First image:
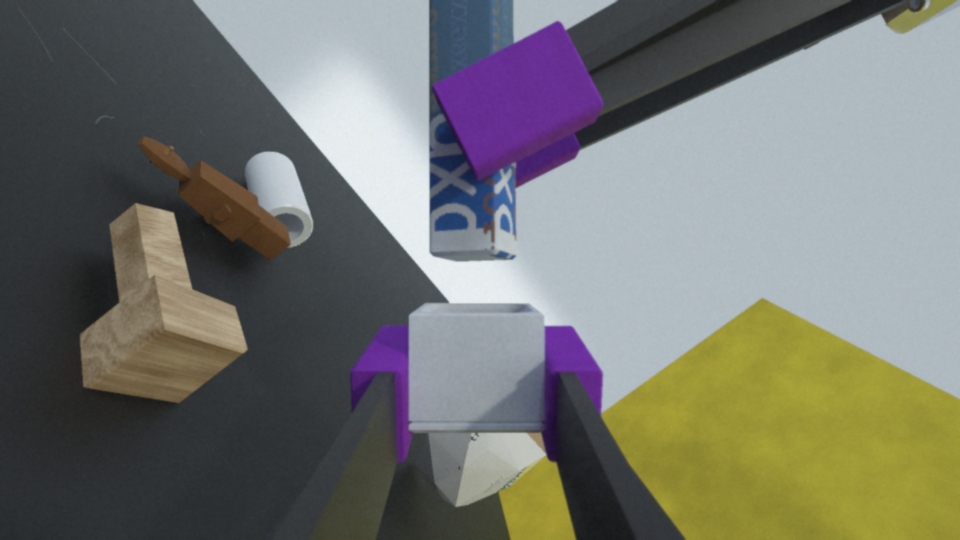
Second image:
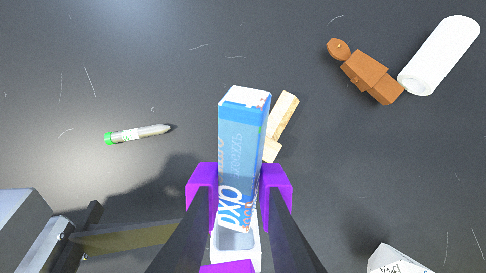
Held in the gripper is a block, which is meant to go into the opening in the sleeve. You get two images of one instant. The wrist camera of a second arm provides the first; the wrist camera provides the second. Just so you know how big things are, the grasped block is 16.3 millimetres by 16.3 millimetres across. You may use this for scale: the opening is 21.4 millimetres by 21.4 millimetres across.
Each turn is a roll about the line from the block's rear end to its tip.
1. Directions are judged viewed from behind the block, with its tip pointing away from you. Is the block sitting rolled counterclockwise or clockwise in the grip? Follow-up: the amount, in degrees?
Clockwise, 16 deg
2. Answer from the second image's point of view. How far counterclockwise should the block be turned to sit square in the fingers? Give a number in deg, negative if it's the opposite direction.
16
